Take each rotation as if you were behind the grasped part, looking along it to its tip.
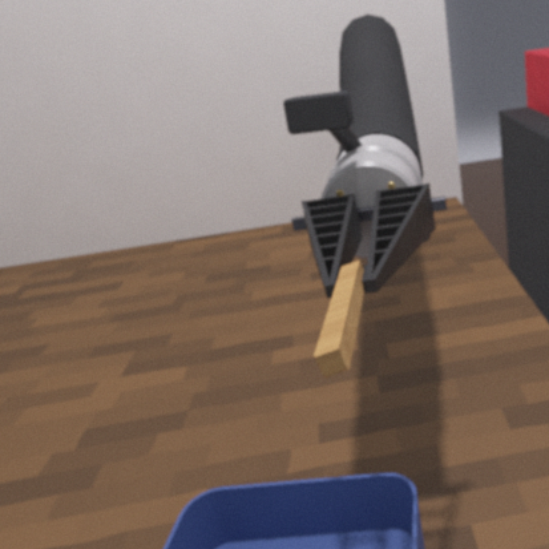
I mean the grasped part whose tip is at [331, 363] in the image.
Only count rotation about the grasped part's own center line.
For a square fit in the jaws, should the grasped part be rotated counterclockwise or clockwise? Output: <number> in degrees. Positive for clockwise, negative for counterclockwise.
-13
